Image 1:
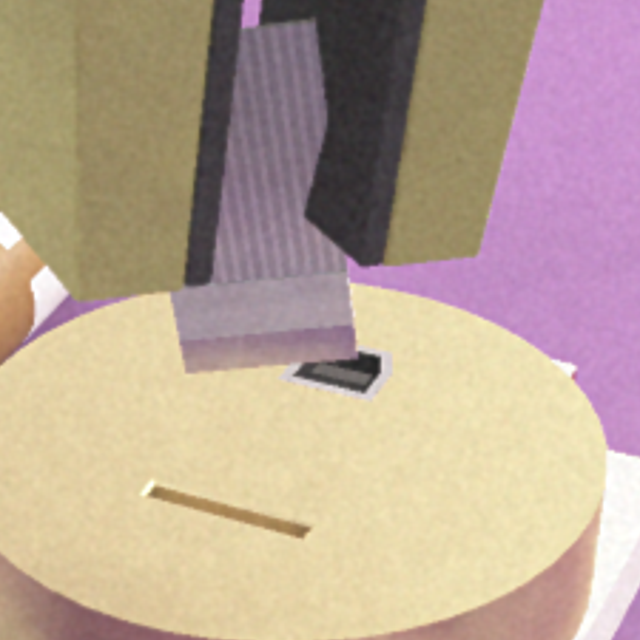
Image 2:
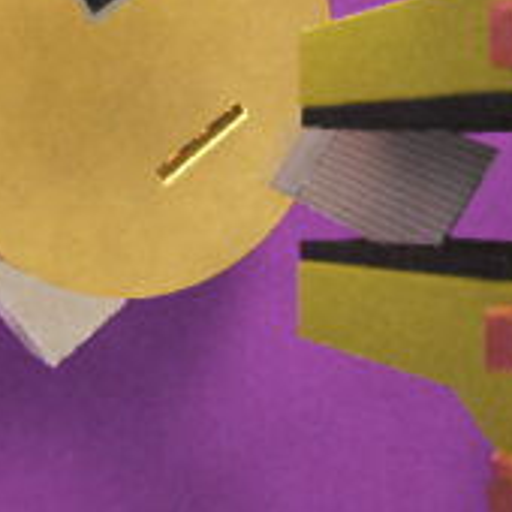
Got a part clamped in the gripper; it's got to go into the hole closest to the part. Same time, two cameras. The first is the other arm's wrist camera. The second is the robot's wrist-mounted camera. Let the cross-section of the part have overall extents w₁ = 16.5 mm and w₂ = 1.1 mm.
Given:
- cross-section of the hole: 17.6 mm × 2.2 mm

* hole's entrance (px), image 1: [226, 509]
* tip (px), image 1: [271, 362]
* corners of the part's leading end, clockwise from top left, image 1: [186, 367], [358, 350], [358, 358], [185, 374]
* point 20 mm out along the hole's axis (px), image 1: [225, 340]
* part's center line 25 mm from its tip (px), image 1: [234, 138]
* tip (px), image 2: [285, 129]
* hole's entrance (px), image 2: [203, 141]
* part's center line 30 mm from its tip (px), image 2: [431, 194]
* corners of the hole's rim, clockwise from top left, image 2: [157, 171], [239, 102], [246, 113], [165, 182]
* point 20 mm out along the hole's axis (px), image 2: [280, 157]
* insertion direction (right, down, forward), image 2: [-0.64, -0.14, 0.76]
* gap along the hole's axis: 17.7 mm
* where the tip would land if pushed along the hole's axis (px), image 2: [217, 117]
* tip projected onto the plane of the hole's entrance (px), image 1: [270, 511]

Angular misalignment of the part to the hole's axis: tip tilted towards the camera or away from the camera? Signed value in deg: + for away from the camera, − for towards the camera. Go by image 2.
-2.5

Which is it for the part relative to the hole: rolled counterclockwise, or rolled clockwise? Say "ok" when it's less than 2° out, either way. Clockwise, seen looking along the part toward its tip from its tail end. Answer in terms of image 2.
counterclockwise

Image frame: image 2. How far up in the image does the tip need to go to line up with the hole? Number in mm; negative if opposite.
-4.0

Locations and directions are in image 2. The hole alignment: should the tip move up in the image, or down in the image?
down

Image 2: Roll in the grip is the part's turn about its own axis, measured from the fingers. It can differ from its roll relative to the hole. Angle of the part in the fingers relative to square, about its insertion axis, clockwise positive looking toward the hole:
+27.6°

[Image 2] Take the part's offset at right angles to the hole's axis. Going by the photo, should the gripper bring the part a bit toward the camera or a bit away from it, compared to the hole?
A bit toward the camera, 1.8 mm.

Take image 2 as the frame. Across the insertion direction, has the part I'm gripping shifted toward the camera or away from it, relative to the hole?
It has shifted away from the camera.

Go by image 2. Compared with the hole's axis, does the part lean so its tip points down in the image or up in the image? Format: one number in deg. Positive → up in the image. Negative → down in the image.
9.2

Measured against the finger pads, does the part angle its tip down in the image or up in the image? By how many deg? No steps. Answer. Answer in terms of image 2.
up, 17.1°
